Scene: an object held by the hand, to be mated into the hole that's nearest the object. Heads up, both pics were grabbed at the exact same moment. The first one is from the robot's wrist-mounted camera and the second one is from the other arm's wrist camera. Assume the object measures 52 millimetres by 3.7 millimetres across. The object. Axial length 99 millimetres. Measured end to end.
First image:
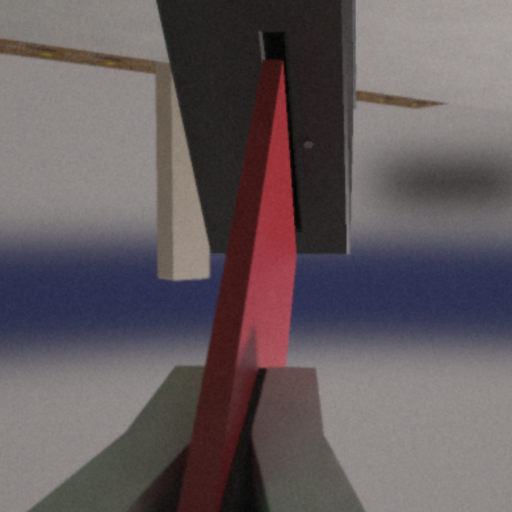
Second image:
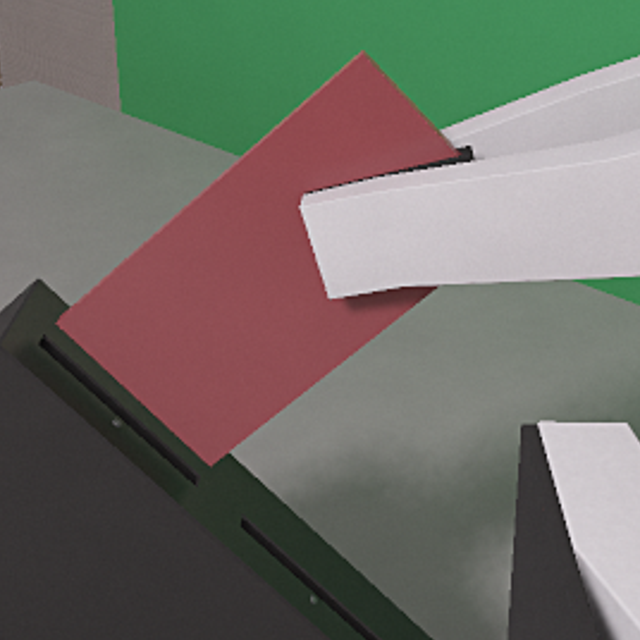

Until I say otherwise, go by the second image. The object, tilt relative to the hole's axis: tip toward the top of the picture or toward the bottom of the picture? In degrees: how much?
0.0 degrees
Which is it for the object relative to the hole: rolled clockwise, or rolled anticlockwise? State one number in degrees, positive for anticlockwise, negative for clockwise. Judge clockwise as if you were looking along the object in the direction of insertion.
-1.0
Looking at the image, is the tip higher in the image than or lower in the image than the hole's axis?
Higher
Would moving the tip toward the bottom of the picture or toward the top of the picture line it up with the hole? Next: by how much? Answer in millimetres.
1 mm down
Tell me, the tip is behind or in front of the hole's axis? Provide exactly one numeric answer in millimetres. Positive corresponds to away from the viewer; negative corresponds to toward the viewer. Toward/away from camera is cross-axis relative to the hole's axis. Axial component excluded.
0
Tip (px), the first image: (281, 168)
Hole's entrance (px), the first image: (283, 143)
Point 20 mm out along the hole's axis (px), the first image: (275, 205)
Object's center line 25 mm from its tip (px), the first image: (270, 253)
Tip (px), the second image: (135, 392)
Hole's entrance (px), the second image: (121, 411)
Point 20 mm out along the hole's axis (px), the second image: (178, 364)
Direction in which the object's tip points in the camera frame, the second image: [-0.73, 0.61, 0.31]
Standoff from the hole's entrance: 7 mm
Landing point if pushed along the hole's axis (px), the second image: (117, 408)
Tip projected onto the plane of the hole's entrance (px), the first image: (284, 149)
